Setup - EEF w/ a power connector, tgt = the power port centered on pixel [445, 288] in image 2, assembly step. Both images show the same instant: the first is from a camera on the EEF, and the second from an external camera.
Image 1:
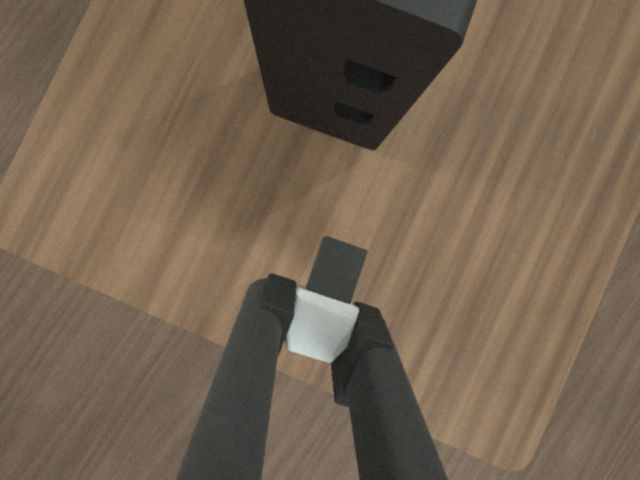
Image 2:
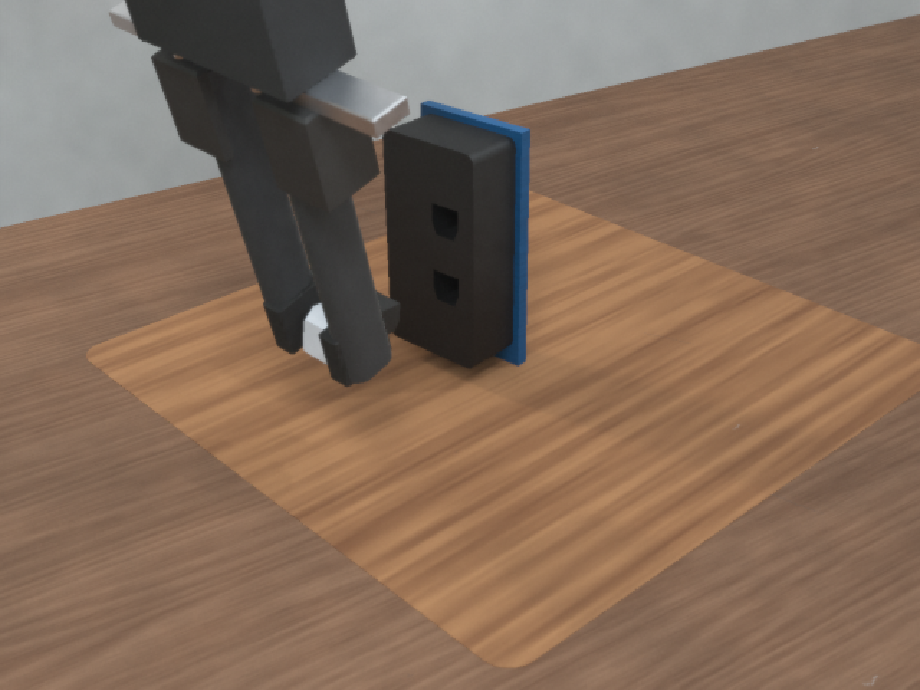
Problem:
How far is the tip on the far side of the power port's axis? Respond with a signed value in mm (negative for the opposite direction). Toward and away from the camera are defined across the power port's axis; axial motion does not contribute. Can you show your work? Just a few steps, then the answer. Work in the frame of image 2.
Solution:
Image 2: tip at (386, 311), power port at (445, 288)
Image 1: tip at (343, 243), power port at (352, 114)
Let g be the gap along the axis, d the offset away from image 2's camera, and s the offset downward in image 2
s ≈ -2.5 mm
In image 2 it looks 22.7 mm out along the axis: 0.76 g + 0.65 d = 22.7
In image 1 it looks 10.2 mm across the axis (right is positive): -0.81 d + 0.59 s = 10.2
Solving: g = 42.2 mm, d = -14.4 mm
So: -14.4
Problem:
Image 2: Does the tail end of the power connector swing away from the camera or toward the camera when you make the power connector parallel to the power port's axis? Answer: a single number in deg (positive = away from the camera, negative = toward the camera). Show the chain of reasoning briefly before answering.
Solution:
If it were straight, the power connector would be seen about 52° from end-on
It's seen about 50° from end-on
Its tail end leans 52 - 50 = 2° toward the camera, so its tip points away from the camera
So: 2
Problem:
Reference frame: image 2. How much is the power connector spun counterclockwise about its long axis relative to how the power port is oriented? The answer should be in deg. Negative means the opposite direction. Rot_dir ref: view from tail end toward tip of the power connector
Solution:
-5
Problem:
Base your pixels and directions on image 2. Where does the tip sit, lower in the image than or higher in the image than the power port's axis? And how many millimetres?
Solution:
Higher, 2.5 mm
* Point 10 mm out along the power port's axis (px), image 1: (342, 142)
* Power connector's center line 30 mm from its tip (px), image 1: (311, 337)
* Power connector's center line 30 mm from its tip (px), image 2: (325, 338)
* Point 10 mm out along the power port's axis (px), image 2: (428, 297)
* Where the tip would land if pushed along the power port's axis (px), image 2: (464, 271)
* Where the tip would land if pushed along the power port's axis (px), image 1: (387, 114)
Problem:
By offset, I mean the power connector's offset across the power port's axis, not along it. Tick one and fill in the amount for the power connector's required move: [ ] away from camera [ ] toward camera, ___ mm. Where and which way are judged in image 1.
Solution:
Away from camera, 10.0 mm
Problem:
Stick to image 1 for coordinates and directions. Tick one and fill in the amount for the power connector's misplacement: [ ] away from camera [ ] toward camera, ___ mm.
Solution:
Toward camera, 10.0 mm
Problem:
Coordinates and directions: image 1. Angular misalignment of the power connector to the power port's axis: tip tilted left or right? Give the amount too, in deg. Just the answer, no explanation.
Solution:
0 degrees
